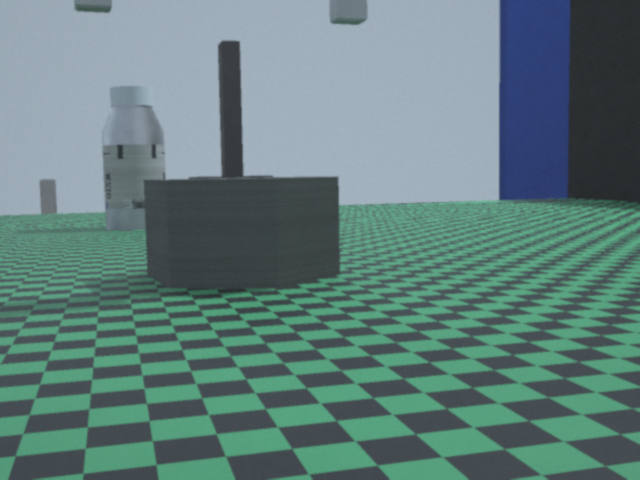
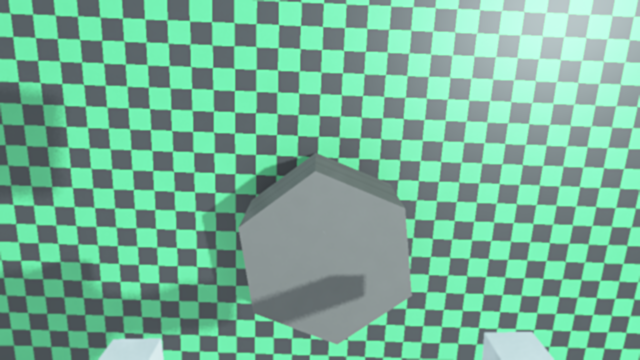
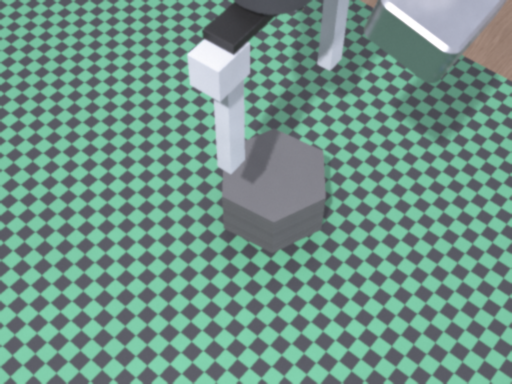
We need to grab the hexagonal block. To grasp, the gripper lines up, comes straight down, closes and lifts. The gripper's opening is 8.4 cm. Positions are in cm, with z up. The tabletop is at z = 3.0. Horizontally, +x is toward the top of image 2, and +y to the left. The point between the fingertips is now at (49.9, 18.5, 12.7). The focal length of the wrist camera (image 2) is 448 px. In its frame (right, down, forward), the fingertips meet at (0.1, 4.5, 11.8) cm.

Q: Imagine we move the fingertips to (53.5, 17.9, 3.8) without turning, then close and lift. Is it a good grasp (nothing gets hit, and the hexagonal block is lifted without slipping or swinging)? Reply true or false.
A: false
